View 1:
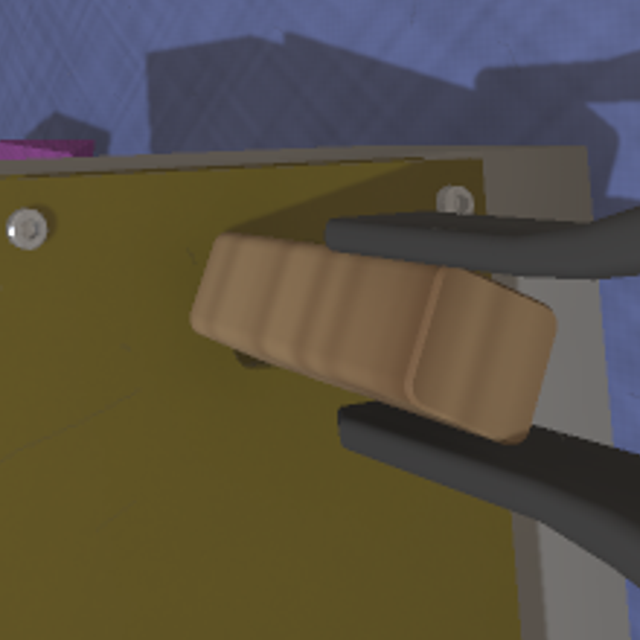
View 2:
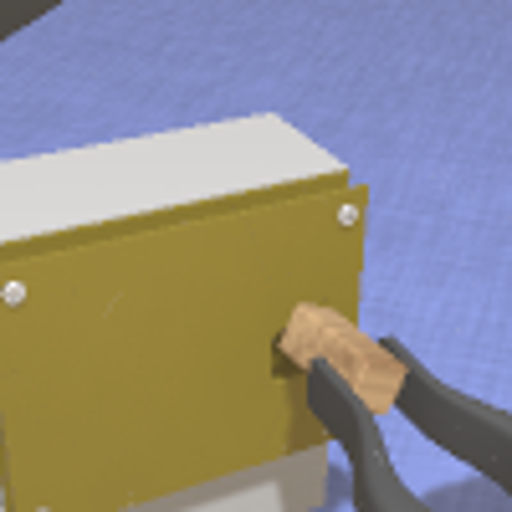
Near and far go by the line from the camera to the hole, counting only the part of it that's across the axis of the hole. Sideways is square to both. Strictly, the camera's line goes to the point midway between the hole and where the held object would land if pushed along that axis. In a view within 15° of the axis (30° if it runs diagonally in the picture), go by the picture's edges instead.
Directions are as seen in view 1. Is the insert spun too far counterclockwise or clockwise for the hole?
Clockwise
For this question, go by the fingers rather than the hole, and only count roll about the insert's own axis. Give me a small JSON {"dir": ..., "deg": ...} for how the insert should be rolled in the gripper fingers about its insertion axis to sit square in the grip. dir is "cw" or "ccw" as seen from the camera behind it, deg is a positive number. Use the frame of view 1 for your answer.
{"dir": "ccw", "deg": 25}
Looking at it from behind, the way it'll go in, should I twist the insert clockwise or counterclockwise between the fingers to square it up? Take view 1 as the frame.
counterclockwise
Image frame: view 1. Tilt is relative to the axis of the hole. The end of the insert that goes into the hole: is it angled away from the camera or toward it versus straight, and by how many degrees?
Away from the camera, 3°
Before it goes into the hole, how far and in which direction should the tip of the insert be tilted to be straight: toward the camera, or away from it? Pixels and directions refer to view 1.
3° toward the camera
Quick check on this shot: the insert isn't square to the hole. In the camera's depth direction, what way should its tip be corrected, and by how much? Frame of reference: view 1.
Toward the camera, 3°
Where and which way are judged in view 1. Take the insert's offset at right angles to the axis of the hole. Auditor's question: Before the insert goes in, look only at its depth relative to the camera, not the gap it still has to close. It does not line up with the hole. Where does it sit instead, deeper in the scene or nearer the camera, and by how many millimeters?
Nearer the camera, 6.1 mm
